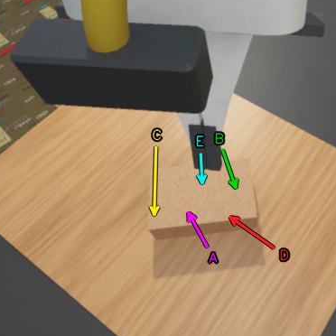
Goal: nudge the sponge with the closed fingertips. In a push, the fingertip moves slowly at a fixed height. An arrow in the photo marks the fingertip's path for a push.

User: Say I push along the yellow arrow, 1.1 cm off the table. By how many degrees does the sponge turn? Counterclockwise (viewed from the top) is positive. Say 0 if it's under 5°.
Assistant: 33
